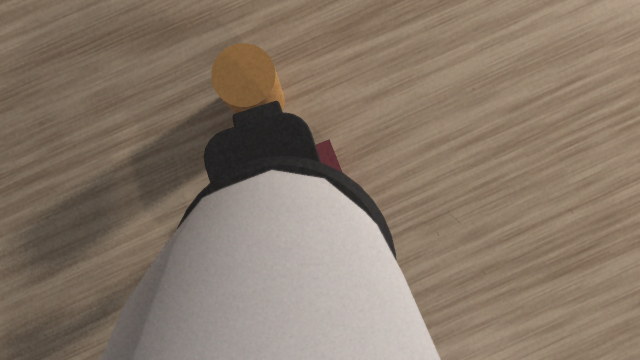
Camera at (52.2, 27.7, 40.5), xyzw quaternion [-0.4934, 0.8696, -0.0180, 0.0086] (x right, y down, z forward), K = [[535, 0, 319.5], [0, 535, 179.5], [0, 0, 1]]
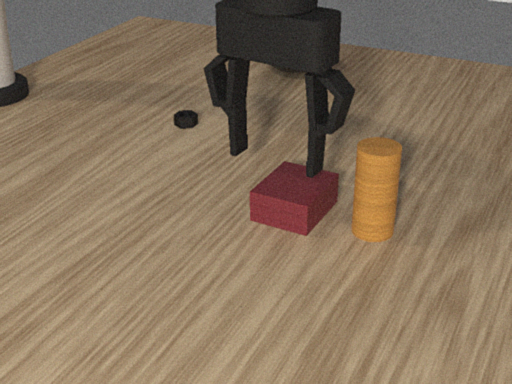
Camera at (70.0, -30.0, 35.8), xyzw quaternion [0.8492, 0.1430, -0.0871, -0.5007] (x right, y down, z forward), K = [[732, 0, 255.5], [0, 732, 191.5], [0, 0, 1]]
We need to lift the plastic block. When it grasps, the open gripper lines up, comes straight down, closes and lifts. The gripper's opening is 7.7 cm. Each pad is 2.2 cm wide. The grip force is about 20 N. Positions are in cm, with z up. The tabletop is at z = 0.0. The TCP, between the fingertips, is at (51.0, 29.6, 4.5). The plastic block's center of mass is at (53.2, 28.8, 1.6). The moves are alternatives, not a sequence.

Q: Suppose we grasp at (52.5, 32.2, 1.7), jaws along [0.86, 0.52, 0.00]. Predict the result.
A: It slips out as the fingers close.

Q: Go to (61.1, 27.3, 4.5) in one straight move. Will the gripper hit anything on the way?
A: Yes.

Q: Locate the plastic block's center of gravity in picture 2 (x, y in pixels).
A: (294, 196)

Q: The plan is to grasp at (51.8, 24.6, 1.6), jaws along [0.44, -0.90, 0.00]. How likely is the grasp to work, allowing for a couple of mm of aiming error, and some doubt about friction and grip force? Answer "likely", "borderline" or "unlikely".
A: unlikely

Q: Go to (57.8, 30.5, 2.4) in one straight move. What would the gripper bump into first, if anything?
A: The cylinder

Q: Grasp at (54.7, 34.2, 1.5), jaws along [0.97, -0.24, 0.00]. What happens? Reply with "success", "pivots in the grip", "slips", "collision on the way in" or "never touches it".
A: never touches it
